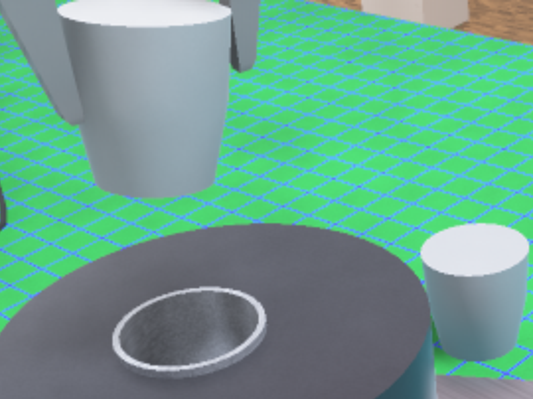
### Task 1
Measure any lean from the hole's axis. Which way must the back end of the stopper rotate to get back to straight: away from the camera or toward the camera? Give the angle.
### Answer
Toward the camera, 6.0°

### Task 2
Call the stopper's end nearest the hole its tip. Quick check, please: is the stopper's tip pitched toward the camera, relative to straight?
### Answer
Yes

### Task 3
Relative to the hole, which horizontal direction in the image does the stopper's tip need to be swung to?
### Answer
Right

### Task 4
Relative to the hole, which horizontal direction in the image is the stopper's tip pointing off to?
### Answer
Left
